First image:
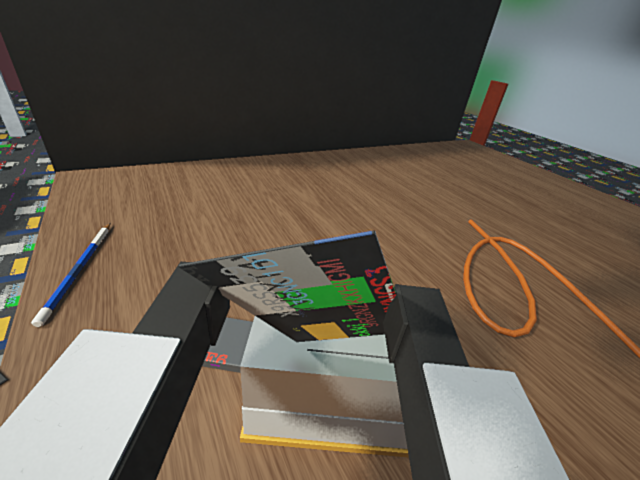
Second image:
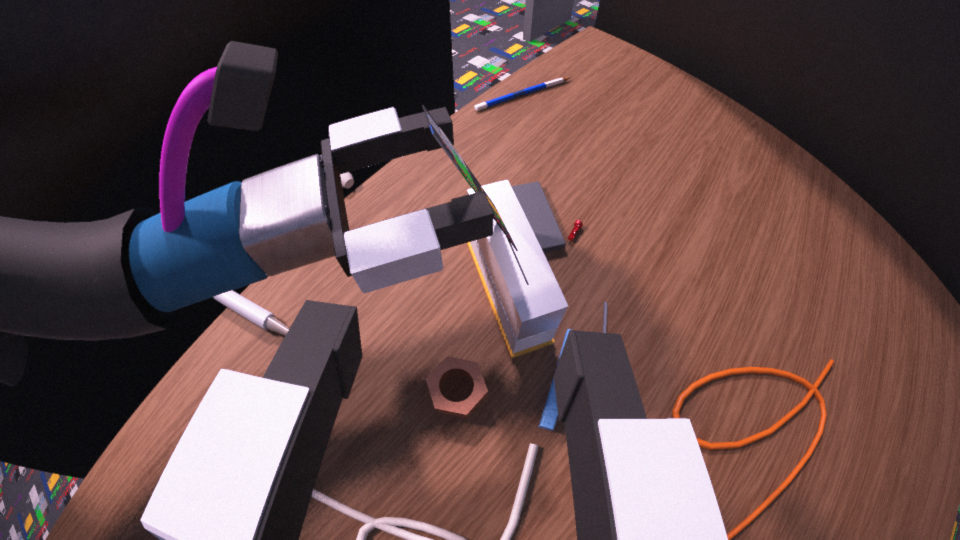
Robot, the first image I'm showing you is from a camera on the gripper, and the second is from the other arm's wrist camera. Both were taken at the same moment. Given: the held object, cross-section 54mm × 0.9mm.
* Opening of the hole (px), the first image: [360, 355]
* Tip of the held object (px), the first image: [350, 336]
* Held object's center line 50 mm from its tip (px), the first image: [315, 299]
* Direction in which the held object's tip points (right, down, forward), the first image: [0.30, 0.51, 0.80]
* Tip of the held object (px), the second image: [505, 226]
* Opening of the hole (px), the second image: [512, 249]
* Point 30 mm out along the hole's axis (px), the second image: [516, 223]
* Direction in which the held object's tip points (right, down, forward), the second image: [0.50, 0.60, 0.63]
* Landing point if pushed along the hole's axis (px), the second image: [503, 241]
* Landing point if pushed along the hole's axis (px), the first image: [344, 359]
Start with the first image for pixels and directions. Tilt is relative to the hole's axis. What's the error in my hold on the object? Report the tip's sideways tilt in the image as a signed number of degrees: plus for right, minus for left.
16°
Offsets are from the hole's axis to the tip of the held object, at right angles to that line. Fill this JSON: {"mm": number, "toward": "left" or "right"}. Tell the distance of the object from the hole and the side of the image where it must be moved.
{"mm": 6.9, "toward": "right"}
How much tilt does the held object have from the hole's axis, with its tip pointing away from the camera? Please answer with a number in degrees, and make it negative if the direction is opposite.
30
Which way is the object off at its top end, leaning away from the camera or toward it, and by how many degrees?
Toward the camera, 30°
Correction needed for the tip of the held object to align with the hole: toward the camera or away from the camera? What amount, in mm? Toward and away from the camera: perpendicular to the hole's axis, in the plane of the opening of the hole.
Away, 5.2 mm
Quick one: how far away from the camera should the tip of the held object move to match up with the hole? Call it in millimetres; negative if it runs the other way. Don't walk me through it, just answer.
5.2
